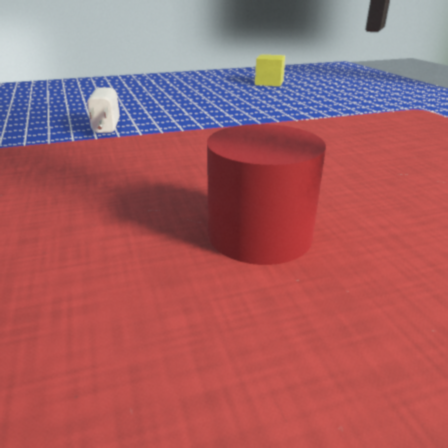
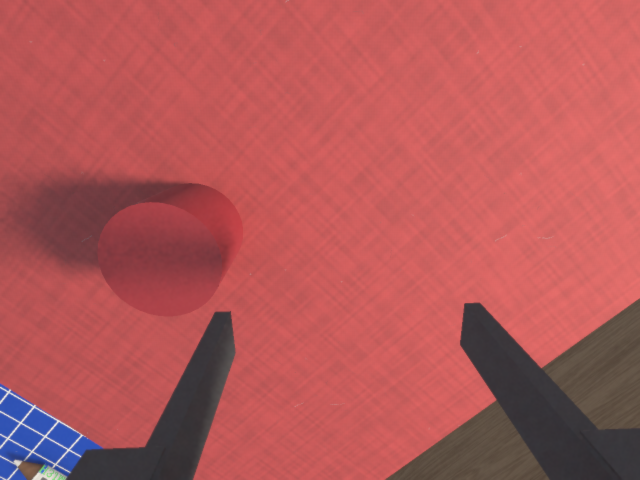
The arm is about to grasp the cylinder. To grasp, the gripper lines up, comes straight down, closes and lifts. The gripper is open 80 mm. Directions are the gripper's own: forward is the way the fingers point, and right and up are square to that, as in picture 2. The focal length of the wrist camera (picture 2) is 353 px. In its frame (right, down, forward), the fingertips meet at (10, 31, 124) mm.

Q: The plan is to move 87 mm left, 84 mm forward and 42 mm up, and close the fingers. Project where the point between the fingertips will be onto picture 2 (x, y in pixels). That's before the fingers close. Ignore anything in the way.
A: (170, 179)

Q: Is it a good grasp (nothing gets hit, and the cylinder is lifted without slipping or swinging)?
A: No

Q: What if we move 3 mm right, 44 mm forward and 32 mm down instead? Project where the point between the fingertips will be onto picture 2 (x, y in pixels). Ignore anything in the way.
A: (345, 335)

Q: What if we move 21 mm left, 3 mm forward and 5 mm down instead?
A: (290, 337)

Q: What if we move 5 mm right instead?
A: (361, 326)

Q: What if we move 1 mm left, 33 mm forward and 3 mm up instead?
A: (338, 279)

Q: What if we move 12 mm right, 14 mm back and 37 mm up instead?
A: (394, 236)

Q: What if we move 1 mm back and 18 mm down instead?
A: (348, 371)

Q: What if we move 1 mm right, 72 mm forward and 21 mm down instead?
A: (337, 290)

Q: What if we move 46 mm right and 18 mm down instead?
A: (472, 364)
